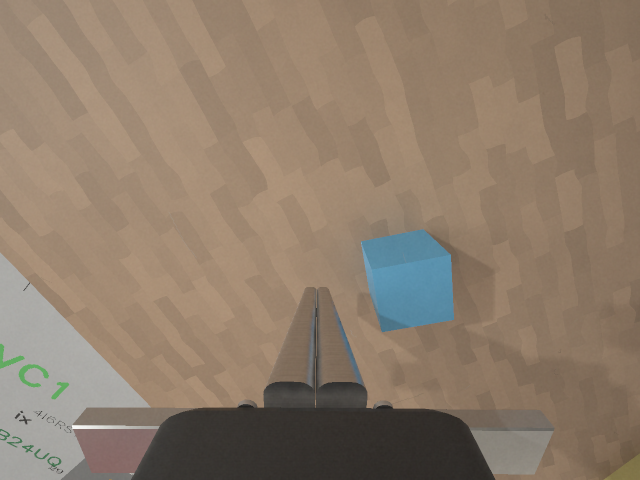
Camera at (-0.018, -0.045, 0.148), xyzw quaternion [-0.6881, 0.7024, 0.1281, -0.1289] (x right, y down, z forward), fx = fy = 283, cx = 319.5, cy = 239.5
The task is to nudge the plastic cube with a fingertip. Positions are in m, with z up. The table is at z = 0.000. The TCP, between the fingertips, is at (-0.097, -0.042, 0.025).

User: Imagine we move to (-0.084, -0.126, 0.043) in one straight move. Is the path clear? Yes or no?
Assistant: No
